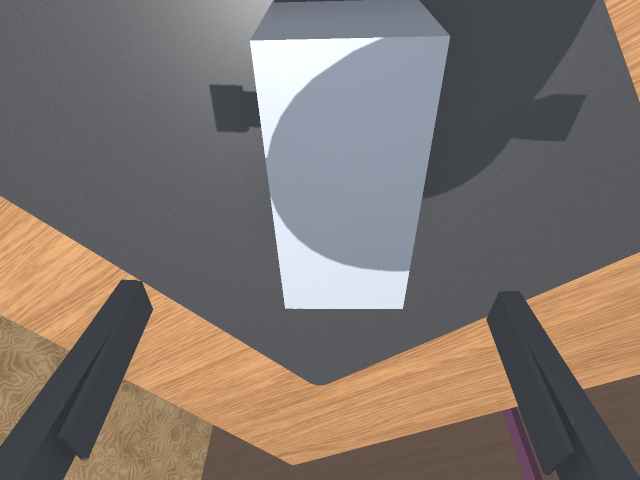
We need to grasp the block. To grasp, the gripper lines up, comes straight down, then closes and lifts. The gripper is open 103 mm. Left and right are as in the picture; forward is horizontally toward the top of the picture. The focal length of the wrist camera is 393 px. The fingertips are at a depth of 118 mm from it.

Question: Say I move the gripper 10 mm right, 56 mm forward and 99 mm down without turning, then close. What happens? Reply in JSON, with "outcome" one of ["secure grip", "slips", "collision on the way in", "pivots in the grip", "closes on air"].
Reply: {"outcome": "secure grip"}
